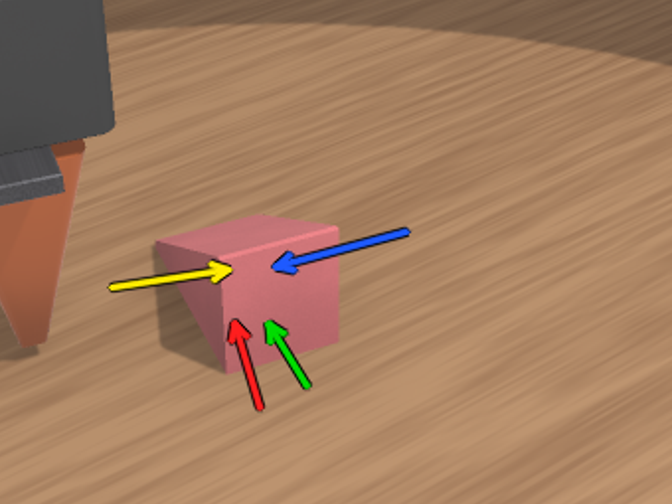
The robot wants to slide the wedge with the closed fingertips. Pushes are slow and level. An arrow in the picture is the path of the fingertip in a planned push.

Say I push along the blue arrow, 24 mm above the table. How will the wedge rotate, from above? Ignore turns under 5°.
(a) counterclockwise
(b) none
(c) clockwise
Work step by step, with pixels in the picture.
The push goes from (406, 231) to (276, 266).
In the picture, it goes mostly left.
The center of mass is at (253, 274). Projected to the push's height, it's at (252, 252).
The push's line passes below the center of mass.
Pushing left, below the center of mass, turns it clockwise.
Answer: c
